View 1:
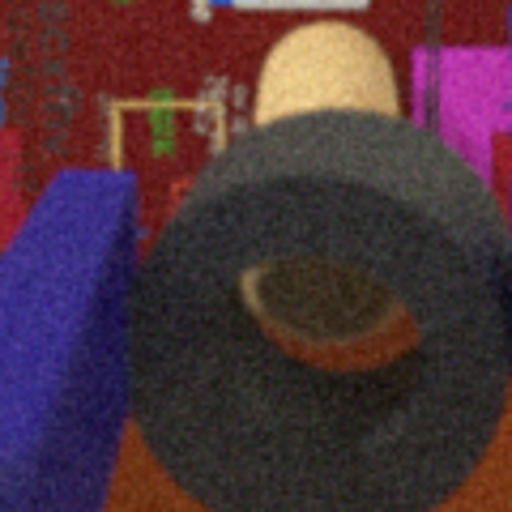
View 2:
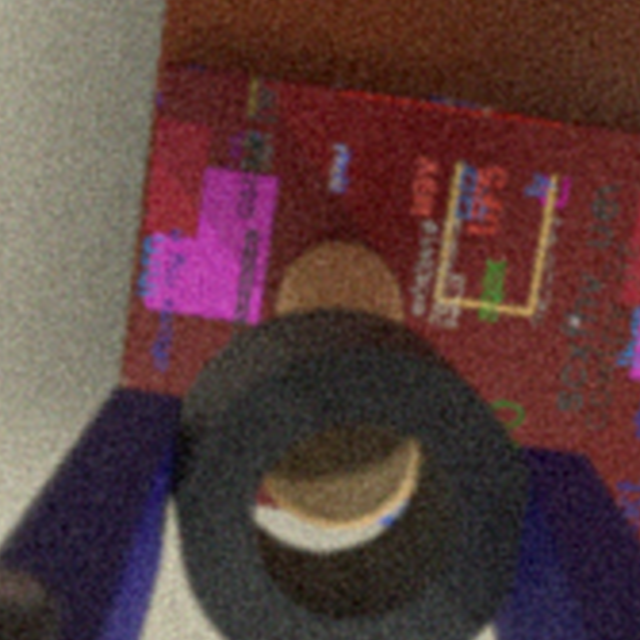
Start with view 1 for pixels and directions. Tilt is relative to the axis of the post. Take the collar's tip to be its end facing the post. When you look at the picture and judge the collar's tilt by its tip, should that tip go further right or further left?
The tip should go further left.
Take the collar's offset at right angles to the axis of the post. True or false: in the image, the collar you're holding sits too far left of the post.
False
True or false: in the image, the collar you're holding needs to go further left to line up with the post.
True
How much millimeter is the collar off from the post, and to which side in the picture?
0.9 mm to the right
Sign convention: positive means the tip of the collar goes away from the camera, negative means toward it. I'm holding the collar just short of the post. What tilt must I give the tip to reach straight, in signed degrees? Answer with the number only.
2
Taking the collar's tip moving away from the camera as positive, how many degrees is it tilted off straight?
-2°
